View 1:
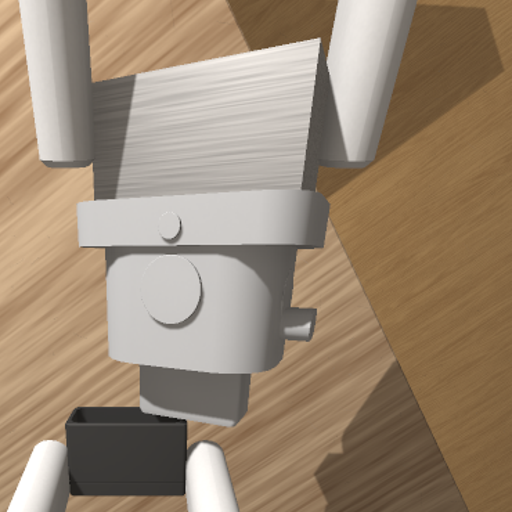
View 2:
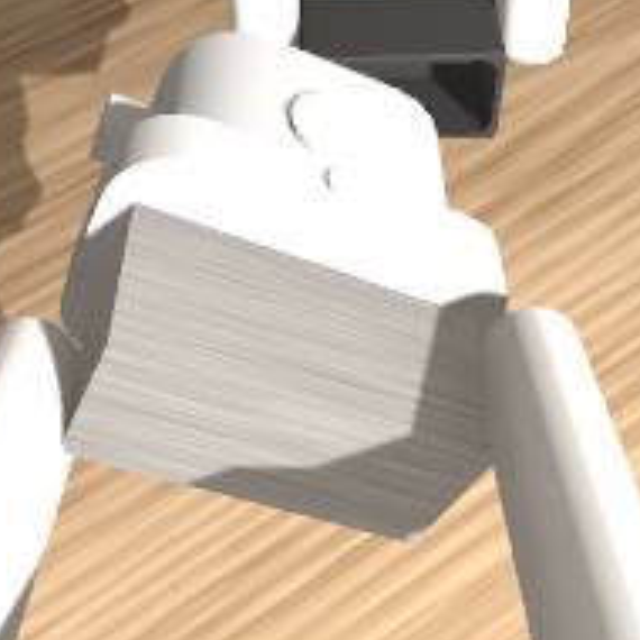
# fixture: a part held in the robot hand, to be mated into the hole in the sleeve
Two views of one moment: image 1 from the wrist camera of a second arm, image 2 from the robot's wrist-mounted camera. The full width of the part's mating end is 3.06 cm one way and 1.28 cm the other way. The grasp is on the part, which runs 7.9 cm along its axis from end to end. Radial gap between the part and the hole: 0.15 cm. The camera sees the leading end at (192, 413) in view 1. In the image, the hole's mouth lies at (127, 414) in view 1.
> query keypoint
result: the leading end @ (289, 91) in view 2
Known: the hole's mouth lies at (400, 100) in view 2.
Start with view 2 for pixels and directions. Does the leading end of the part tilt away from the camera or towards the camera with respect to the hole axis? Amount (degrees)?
away, 3°

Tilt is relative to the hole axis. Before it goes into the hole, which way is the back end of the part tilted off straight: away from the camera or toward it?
The back end is tilted 3° toward the camera.

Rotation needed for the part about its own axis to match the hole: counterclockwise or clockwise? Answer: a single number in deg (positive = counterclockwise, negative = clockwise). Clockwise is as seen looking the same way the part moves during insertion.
+26

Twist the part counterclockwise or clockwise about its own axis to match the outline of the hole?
counterclockwise

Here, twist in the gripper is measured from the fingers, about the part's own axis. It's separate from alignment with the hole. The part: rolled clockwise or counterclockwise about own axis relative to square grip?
clockwise

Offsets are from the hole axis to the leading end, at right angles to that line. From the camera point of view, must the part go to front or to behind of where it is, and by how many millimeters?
To behind, 4.4 mm

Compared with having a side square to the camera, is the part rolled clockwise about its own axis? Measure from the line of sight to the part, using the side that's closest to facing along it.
yes

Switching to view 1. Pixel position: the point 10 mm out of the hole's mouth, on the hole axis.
(127, 383)

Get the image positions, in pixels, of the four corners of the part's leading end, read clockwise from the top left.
(140, 412), (157, 401), (245, 414), (233, 427)

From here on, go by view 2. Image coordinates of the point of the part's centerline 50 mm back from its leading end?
(282, 290)

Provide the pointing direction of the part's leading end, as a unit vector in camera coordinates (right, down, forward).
[0.01, -0.74, 0.68]

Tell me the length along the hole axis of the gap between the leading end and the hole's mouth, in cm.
0.16 cm

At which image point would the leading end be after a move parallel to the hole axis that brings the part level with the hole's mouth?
(289, 85)

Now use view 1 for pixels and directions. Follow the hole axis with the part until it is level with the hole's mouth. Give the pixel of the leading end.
(192, 418)

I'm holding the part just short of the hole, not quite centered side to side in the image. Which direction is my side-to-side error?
Rightward.

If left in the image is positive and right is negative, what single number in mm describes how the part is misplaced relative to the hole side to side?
-19.9 mm
